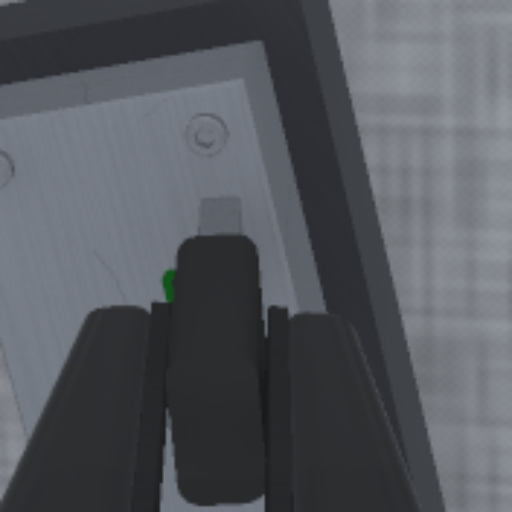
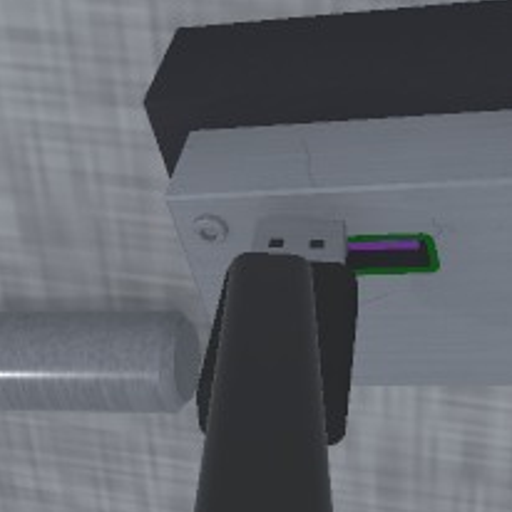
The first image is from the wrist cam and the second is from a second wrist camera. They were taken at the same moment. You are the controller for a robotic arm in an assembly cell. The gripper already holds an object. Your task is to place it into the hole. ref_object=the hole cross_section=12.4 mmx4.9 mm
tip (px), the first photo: (224, 242)
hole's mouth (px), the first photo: (202, 323)
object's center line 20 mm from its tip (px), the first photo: (220, 342)
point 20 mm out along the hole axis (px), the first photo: (166, 415)
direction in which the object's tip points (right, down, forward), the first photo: [0.02, -0.28, 0.96]
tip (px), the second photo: (302, 233)
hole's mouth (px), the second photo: (383, 254)
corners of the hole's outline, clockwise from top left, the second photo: (335, 242), (425, 239), (432, 266), (343, 269)
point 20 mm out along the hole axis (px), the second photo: (361, 369)
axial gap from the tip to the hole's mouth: 1.0 mm
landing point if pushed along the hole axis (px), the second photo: (303, 228)
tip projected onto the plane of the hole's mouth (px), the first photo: (225, 238)
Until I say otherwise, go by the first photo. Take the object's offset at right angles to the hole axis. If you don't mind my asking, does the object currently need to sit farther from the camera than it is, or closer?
farther
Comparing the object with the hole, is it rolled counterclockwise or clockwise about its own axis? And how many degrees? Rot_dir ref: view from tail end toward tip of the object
9° clockwise
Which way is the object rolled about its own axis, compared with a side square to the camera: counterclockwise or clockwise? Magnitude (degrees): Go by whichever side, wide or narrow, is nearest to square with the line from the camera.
7° counterclockwise
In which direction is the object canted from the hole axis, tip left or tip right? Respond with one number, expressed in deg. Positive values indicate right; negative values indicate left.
-10
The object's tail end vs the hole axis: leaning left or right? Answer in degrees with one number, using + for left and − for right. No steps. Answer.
-10
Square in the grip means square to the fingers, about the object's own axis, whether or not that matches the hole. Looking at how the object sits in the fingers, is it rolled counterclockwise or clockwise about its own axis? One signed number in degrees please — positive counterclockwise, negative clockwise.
+6
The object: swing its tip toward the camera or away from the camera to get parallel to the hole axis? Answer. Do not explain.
away
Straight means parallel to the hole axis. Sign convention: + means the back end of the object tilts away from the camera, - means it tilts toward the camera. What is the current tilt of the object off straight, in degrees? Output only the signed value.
+2
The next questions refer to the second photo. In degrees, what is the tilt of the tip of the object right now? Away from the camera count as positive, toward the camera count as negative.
+10°
